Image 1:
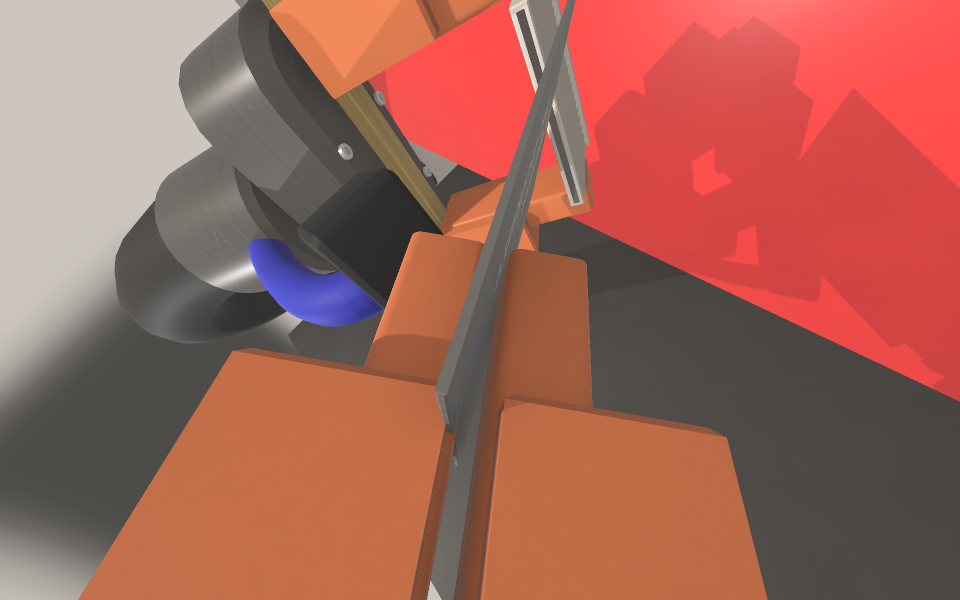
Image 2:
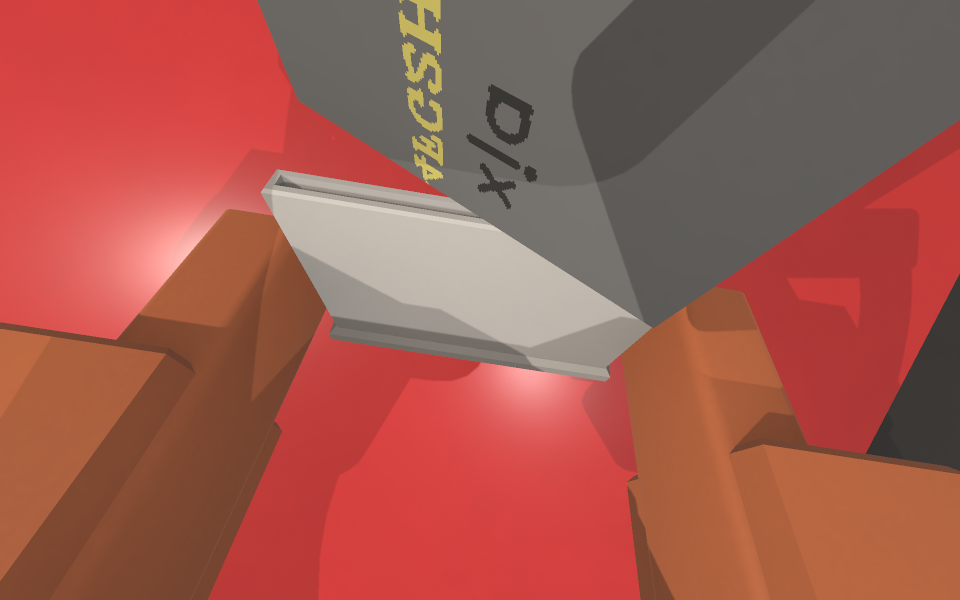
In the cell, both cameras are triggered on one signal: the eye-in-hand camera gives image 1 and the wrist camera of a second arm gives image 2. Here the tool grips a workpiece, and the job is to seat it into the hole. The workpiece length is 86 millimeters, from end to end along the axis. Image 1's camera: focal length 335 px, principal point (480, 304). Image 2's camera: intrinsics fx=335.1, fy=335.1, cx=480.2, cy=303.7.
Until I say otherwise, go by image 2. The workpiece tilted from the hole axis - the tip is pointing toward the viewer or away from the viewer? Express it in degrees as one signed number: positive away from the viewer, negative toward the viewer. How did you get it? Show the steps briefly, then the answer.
If it were straight, the workpiece would be seen about 49° from end-on
It's seen about 43° from end-on
Its back end leans 49 - 43 = 6° toward the viewer, so its tip points away from the viewer
Answer: +6

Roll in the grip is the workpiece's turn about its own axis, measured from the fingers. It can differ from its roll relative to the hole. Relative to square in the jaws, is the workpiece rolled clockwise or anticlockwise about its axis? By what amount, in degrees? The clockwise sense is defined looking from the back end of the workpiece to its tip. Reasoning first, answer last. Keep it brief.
Across its tip, its midline runs from (308, 104) to (642, 318)
Square in the fingers, that would run from (314, 101) to (638, 325)
So it's rolled about 2° anticlockwise
Answer: 2° anticlockwise

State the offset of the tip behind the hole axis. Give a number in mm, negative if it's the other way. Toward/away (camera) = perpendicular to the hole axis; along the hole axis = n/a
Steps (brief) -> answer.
Image 2: tip at (454, 198), hole at (496, 215)
Image 1: tip at (549, 109), hole at (554, 126)
Let g be the gap along the axis, d the offset away from image 2's camera, and s the offset to the right in image 2
s ≈ -5.4 mm
In image 2 it looks 1.1 mm out along the axis: 0.73 g + 0.68 d + 0.06 s = 1.1
In image 1 it looks -1.7 mm across the axis (right is positive): 0.91 d + 0.41 s = -1.7
Solving: g = 1.4 mm, d = 0.6 mm
Answer: +0.6

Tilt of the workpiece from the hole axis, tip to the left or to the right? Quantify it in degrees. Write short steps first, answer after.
Tip at (454, 198)
10 mm back along its center line: (456, 122)
If it were straight, that would be at (457, 117)
The difference has a component of 0.6 px to the left
At about 10.45 px/mm, that's 0.6 / 10.45 = 0.1 mm
Its back end leans asin(0.1 / 10) = 1° that way, so its tip points to the right
Answer: 1° right

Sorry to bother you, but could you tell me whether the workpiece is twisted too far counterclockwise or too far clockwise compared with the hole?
Clockwise

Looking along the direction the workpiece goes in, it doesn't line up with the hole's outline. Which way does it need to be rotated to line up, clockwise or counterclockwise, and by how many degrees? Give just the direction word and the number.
counterclockwise 29
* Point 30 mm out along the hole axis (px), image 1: (547, 196)
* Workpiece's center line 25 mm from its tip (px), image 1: (532, 169)
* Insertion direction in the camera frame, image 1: [0.18, -0.82, 0.54]
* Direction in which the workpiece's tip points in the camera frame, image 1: [0.26, -0.83, 0.50]
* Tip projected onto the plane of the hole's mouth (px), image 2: (454, 206)
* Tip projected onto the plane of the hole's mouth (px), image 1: (549, 107)

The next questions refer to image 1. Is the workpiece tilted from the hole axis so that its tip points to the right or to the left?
Right

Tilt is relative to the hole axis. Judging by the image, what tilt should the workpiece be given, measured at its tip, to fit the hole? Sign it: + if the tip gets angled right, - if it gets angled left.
-5°

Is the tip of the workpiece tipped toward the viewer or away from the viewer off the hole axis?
Toward

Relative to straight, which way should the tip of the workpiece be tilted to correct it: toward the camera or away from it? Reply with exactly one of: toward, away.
away
